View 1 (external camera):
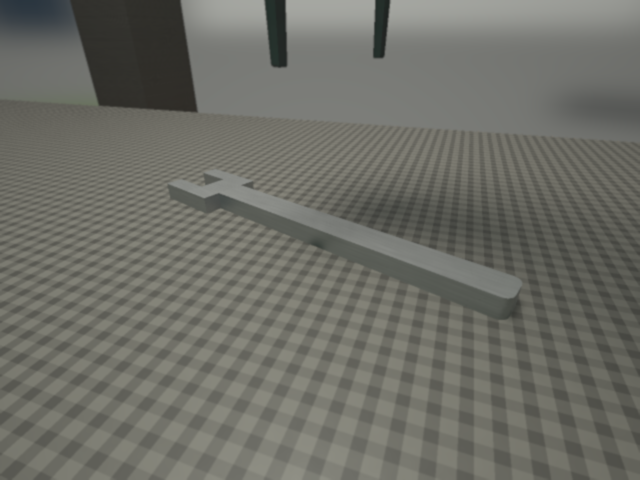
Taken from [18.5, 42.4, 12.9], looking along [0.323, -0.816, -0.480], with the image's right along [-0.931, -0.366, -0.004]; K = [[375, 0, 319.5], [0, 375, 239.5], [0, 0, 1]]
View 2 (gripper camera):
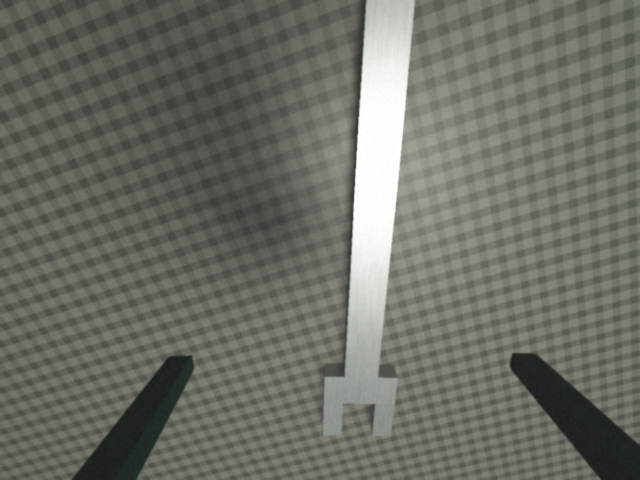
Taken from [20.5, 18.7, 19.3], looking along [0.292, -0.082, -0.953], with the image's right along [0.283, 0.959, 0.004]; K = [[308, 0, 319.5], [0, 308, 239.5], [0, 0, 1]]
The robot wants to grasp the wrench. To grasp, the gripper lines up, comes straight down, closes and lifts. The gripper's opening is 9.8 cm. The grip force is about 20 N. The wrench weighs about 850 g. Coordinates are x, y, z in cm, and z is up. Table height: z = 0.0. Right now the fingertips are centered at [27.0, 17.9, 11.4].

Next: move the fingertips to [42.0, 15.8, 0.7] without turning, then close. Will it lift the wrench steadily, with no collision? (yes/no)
no

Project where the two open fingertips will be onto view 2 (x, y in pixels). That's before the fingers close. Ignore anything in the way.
[297, 428] and [422, 427]

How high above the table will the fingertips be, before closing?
0.7 cm

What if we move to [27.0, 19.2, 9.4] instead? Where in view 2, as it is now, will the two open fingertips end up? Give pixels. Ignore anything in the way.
[246, 316] and [512, 314]

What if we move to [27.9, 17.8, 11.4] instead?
[202, 385] and [511, 383]

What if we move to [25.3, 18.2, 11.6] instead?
[176, 316] and [517, 314]

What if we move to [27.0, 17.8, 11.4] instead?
[188, 362] and [505, 360]
